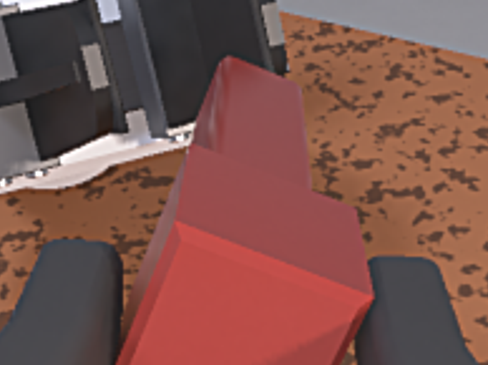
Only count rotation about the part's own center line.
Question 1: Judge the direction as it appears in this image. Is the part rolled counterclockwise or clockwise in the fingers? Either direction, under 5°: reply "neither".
clockwise
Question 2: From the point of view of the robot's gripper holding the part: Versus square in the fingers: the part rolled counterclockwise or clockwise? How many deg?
clockwise, 19°
